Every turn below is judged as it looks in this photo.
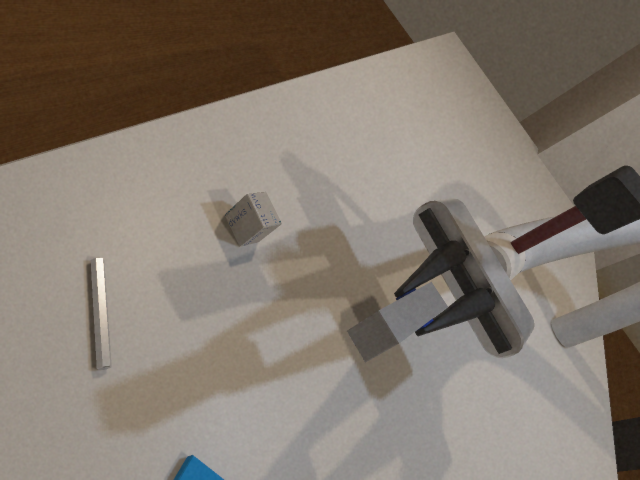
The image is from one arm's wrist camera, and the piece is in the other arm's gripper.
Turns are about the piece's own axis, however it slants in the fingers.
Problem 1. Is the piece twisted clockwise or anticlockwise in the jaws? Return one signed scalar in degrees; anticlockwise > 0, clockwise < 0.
5
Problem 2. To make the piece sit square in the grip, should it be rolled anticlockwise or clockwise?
Clockwise
